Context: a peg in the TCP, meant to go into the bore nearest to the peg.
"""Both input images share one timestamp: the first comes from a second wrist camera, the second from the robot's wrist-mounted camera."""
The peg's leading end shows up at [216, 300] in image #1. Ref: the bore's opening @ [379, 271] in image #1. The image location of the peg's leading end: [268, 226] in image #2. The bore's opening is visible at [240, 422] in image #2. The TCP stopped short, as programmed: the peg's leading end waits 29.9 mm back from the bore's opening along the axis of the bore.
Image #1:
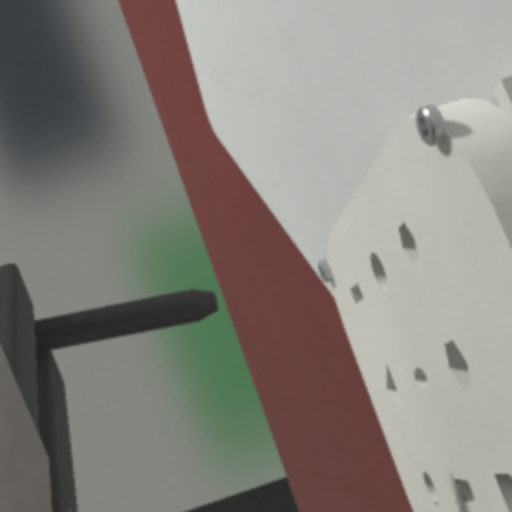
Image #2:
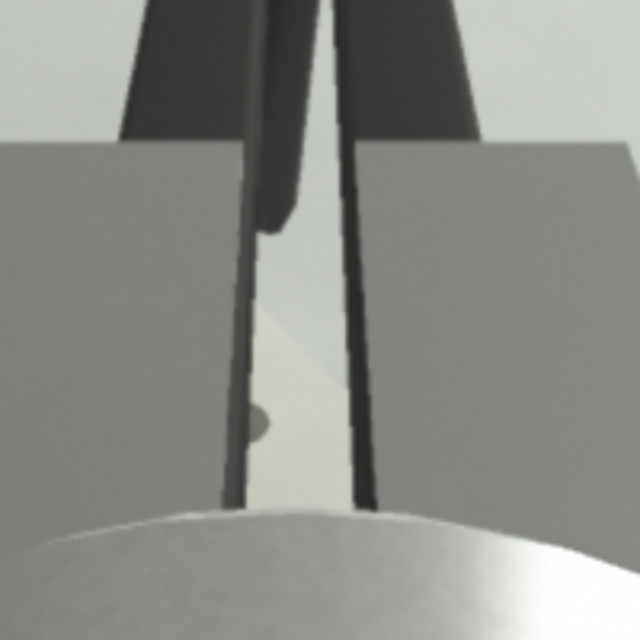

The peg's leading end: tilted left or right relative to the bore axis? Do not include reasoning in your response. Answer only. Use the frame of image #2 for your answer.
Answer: left
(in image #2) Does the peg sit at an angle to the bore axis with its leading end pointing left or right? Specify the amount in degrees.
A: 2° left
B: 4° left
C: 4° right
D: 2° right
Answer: B
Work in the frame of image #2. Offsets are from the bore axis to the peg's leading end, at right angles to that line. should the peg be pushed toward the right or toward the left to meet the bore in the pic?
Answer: toward the left
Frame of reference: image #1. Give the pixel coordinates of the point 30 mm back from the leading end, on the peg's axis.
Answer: [64, 331]
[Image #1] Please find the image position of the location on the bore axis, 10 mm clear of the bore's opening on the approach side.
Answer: [325, 287]
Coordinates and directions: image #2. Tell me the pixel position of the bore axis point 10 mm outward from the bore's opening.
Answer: [241, 361]
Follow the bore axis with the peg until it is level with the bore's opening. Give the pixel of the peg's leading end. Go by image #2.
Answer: [264, 417]
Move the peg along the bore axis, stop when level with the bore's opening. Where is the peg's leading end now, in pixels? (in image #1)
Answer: [373, 255]
